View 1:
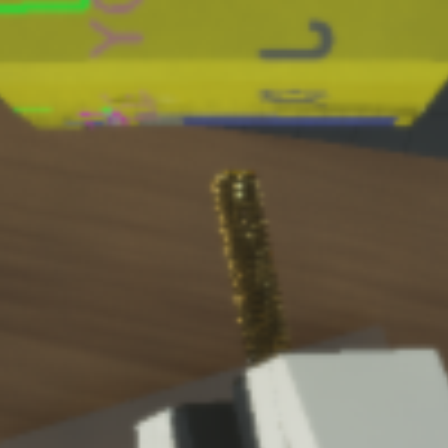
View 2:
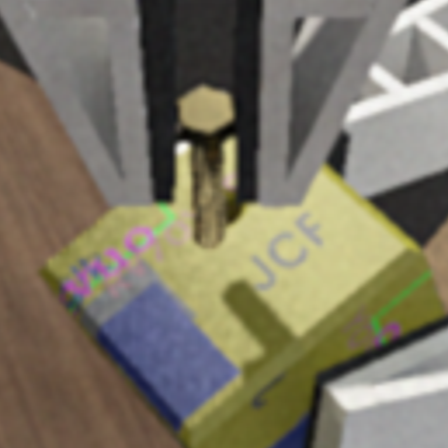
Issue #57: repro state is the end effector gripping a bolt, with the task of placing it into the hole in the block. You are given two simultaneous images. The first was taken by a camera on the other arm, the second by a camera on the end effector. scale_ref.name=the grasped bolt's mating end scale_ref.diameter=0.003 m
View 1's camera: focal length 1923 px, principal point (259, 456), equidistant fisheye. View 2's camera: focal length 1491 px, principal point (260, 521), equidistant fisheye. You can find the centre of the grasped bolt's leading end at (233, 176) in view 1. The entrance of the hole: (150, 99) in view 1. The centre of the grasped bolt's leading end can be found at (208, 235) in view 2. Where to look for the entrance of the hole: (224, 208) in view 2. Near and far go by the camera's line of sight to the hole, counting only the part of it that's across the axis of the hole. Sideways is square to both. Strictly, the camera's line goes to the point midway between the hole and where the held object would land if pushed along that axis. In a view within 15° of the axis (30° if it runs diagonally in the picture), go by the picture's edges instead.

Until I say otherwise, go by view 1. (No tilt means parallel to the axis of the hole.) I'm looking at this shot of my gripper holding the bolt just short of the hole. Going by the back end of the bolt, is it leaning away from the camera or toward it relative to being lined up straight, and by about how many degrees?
Toward the camera, 14°
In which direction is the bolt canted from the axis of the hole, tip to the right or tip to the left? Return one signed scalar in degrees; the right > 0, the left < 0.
-11
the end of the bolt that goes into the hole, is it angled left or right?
left
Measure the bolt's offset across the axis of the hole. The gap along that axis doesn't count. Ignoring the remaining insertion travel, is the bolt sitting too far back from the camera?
Yes.
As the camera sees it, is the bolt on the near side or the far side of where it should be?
the far side
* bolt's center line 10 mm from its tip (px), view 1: (265, 331)
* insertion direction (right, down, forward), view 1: [0.00, -1.00, -0.08]
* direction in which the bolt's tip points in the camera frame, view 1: [-0.20, -0.97, 0.15]
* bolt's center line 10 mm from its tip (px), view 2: (207, 169)
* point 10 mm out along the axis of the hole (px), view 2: (190, 145)
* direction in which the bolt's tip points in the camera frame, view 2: [-0.02, 0.39, 0.92]
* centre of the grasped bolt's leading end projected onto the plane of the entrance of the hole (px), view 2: (223, 261)
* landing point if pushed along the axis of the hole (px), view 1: (233, 106)
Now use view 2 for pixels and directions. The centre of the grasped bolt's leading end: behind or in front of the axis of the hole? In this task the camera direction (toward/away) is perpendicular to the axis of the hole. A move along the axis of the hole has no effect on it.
in front
